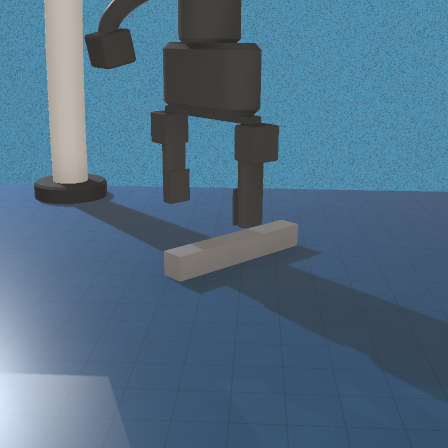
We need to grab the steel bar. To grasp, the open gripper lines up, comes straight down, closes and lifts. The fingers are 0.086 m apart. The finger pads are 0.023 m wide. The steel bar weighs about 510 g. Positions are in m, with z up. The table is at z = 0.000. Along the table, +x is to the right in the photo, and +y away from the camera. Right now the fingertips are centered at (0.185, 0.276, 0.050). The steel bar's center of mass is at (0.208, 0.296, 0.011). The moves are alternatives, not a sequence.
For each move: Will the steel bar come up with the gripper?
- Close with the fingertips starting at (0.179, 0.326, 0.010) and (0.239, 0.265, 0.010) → Yes.
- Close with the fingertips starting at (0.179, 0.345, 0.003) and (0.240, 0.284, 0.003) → Yes.
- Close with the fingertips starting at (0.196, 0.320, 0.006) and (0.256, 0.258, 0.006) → Yes.
